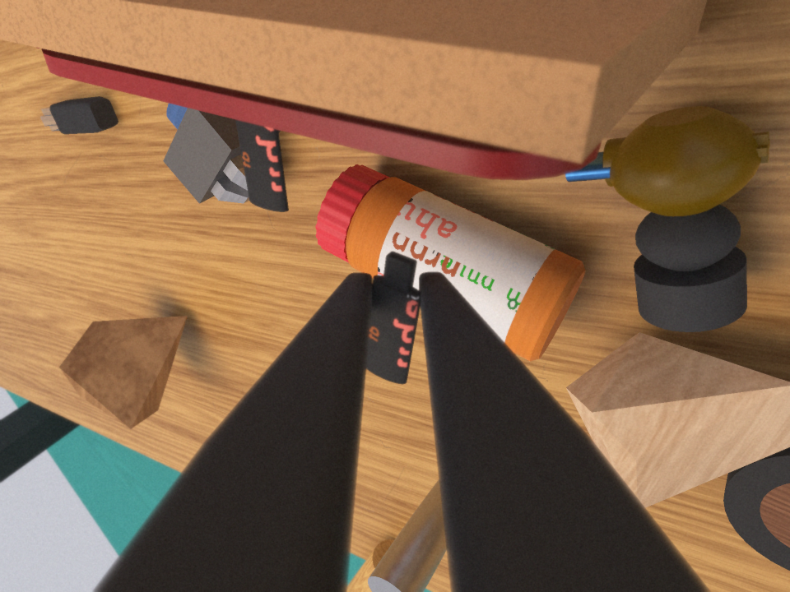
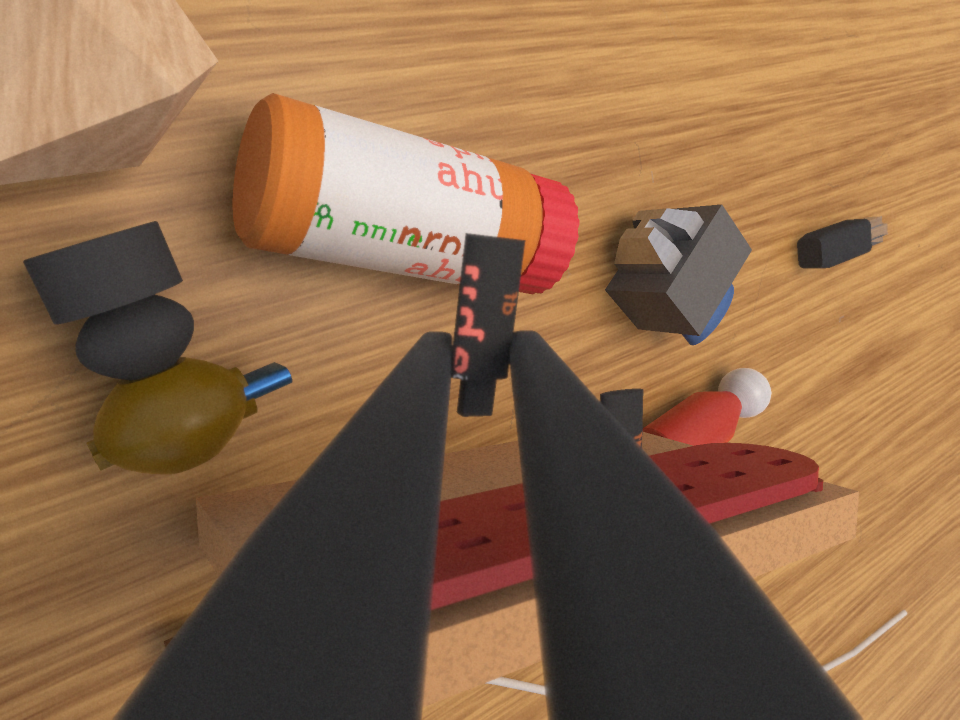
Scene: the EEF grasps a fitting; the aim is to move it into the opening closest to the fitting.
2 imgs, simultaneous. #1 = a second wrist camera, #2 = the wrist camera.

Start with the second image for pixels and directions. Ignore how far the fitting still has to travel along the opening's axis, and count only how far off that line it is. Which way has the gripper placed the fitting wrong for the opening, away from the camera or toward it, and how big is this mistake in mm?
Toward the camera, 2.8 mm.

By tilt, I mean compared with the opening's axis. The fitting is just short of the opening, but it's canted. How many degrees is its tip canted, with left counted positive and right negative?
+7°

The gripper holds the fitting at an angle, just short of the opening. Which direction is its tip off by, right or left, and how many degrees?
Left, 7 degrees

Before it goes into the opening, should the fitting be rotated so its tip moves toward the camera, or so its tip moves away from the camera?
It should be rotated so its tip moves toward the camera.
